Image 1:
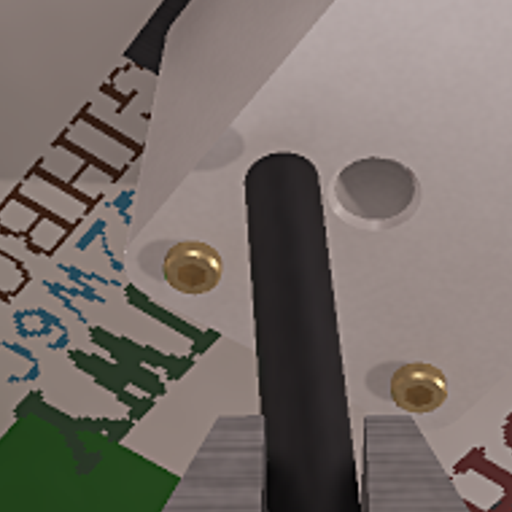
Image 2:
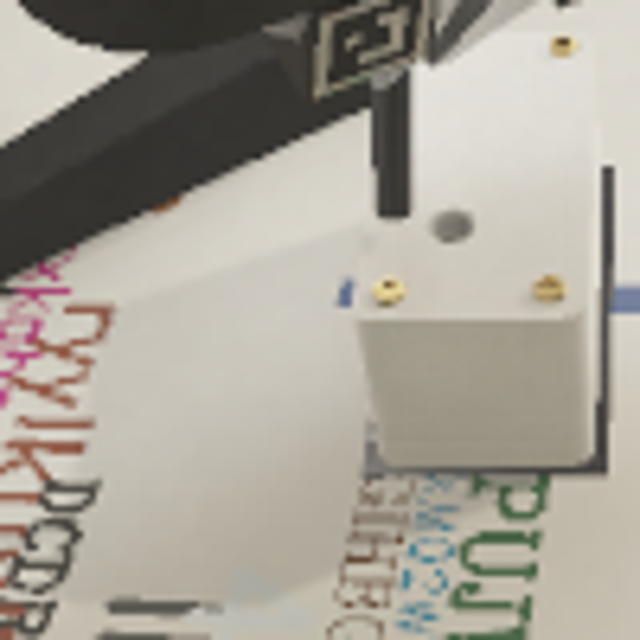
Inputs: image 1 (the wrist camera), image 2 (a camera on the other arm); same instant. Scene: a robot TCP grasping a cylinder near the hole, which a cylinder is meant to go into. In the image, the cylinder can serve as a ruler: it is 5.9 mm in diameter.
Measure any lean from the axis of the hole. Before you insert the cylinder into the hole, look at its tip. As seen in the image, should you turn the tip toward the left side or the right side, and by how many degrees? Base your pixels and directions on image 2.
The right side, 7 degrees

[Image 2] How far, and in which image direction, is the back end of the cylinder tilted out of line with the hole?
7° to the right
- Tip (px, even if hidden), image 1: (281, 174)
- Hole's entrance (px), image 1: (374, 194)
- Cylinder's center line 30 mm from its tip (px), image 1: (311, 481)
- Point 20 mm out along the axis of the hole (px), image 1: (372, 376)
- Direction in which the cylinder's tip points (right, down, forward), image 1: [-0.07, -0.51, 0.86]
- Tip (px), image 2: (392, 213)
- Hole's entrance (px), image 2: (451, 225)
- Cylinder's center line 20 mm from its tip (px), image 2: (392, 105)
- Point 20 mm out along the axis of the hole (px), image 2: (439, 122)
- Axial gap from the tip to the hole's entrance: 3.1 mm
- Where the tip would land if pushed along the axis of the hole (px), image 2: (394, 229)
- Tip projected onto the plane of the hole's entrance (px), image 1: (283, 149)
